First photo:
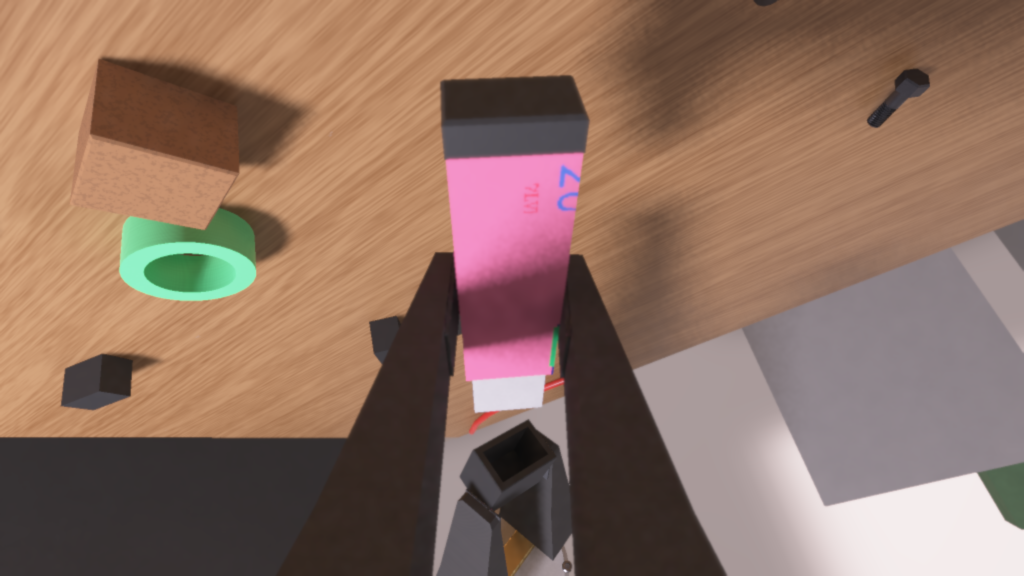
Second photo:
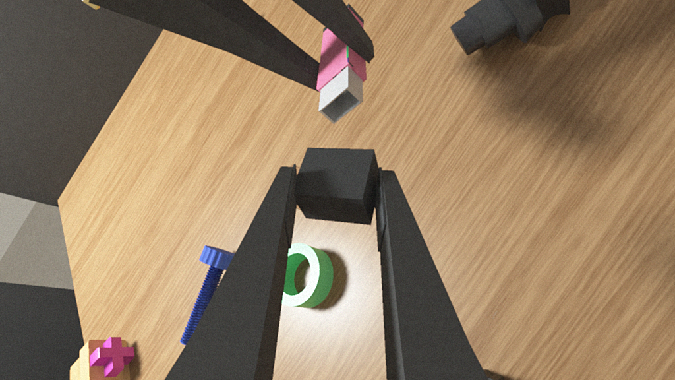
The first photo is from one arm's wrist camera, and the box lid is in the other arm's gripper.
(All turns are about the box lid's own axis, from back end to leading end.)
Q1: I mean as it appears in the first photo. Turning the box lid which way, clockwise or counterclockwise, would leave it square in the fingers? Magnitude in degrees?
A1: 16 degrees counterclockwise

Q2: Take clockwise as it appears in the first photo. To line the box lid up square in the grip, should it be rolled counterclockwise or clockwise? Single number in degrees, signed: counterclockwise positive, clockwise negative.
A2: 16

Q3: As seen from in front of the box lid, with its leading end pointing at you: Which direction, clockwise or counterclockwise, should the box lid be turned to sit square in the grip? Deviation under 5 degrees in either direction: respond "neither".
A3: Counterclockwise

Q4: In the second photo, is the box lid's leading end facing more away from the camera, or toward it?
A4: Away

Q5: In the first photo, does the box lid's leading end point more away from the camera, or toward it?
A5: Toward

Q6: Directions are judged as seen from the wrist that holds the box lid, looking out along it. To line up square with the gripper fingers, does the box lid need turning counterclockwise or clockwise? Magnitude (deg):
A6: 16 degrees clockwise
